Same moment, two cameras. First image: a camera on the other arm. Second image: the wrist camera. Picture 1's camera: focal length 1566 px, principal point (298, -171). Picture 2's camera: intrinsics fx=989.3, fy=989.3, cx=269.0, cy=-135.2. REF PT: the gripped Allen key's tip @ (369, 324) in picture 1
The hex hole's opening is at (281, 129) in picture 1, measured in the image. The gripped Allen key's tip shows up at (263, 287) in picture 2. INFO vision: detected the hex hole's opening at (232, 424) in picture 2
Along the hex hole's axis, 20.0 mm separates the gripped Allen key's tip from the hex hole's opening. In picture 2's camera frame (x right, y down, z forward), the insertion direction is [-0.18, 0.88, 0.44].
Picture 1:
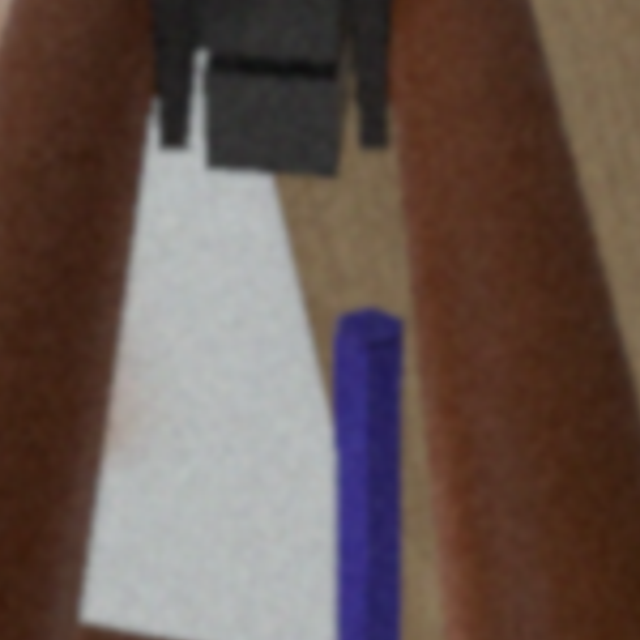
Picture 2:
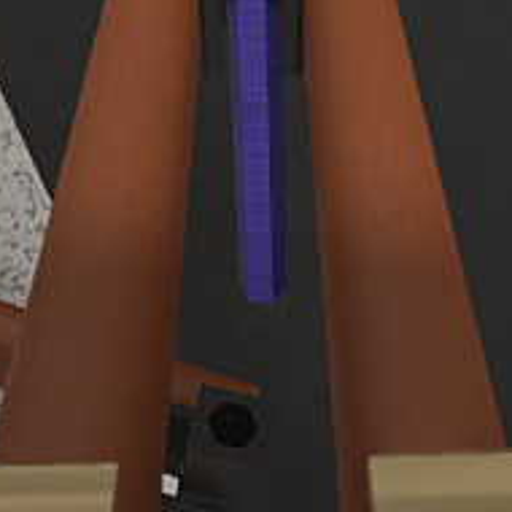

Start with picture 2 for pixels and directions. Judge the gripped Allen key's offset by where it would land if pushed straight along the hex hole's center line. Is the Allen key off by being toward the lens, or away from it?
Away from the lens, 7.3 mm.
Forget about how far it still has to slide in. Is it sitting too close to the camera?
No
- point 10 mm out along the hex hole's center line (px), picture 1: (283, 226)
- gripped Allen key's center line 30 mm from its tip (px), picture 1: (368, 618)
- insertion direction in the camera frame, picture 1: [-0.01, -0.90, -0.44]
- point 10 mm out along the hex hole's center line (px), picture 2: (244, 379)
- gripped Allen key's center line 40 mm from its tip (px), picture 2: (256, 51)
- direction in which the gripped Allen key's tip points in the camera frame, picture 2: [0.02, 0.91, 0.41]
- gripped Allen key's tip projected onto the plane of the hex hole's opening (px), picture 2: (240, 379)
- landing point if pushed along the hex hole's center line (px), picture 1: (371, 135)
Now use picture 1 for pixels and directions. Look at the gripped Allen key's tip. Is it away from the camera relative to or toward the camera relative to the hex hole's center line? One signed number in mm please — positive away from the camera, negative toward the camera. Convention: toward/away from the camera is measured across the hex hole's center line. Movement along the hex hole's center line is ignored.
-0.8
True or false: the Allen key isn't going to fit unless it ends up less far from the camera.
False
